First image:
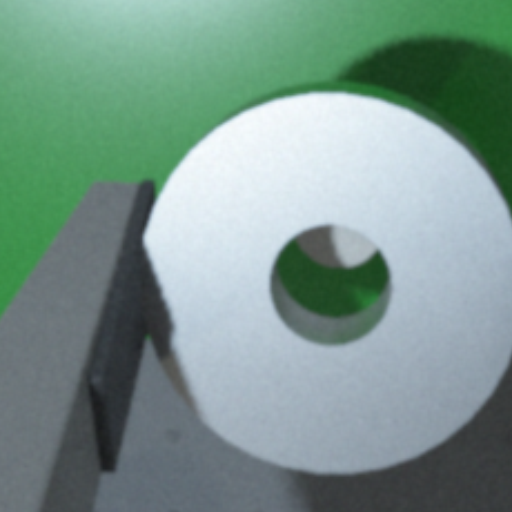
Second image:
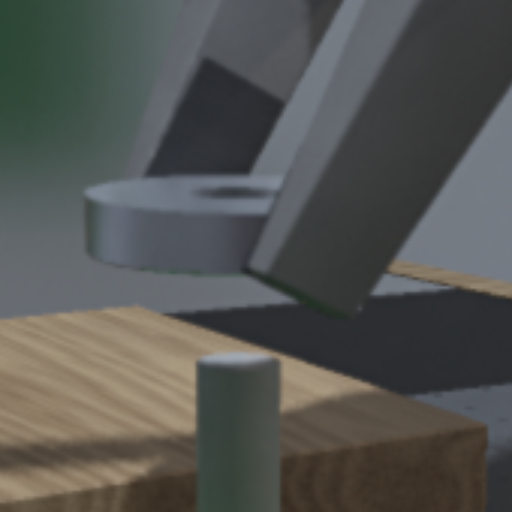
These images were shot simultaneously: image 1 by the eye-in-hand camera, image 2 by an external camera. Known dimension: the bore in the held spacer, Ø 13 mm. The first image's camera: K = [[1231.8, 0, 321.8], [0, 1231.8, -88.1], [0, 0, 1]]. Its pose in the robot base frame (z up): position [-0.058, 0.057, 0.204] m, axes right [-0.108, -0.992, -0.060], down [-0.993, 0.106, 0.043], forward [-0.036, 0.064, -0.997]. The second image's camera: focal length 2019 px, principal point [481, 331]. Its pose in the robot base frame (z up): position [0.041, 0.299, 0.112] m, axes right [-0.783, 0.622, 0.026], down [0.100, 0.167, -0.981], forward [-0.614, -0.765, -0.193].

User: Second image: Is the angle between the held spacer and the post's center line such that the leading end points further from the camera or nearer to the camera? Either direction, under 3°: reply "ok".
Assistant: ok
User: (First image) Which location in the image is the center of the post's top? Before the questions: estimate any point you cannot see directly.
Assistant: [338, 221]
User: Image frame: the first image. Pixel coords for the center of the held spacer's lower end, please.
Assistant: [334, 260]
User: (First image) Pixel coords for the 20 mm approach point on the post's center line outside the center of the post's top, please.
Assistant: [330, 276]
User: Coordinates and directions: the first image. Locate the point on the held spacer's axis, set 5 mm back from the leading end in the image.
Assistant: [331, 275]
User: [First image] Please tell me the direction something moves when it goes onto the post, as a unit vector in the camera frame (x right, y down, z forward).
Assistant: [0.06, -0.04, 1.00]
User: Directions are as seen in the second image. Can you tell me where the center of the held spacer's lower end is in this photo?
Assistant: [237, 251]
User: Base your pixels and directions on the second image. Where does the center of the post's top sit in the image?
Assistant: [238, 361]
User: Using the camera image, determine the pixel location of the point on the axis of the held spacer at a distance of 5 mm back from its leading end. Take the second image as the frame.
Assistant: [237, 215]
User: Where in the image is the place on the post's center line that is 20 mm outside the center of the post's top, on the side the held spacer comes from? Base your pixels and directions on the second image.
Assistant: [239, 215]
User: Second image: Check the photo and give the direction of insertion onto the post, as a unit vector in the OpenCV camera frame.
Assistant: [-0.03, 0.98, 0.19]
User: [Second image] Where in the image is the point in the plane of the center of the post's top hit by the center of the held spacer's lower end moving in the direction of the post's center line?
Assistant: [237, 361]
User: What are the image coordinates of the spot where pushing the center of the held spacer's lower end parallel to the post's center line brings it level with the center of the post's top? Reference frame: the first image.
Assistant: [340, 220]
